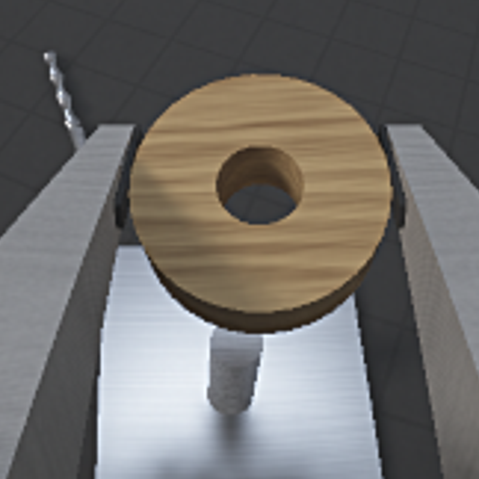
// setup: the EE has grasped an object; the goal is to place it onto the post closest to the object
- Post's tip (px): (237,342)
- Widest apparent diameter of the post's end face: 54 px
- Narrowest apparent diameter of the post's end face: 47 px
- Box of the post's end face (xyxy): [210, 319, 263, 366]
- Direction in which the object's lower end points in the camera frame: [0.01, 0.58, 0.81]
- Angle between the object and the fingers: 60 degrees
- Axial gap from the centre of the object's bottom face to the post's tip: 40 mm
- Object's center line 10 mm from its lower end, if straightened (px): (266,177)
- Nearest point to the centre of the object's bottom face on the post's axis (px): (252,223)
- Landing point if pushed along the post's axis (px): (243,339)
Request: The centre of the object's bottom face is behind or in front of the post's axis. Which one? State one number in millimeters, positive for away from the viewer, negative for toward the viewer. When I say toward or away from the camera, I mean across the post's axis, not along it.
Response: +1
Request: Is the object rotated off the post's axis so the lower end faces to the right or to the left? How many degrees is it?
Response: 4 degrees right
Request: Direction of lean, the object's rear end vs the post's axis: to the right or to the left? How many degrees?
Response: 4 degrees left
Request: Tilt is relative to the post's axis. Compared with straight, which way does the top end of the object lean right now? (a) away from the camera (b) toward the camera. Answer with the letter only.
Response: b
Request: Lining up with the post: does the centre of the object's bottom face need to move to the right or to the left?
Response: Left
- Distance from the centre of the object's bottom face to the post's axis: 1 mm
